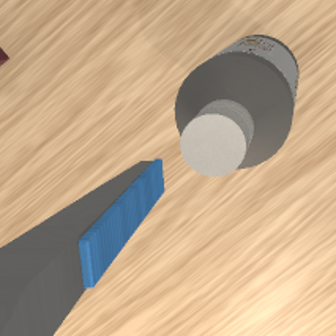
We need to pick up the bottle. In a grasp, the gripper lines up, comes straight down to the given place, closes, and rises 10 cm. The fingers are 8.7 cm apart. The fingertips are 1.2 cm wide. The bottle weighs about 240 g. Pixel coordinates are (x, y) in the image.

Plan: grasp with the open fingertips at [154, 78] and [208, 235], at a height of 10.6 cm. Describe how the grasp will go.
The fingers miss it, and close on air.
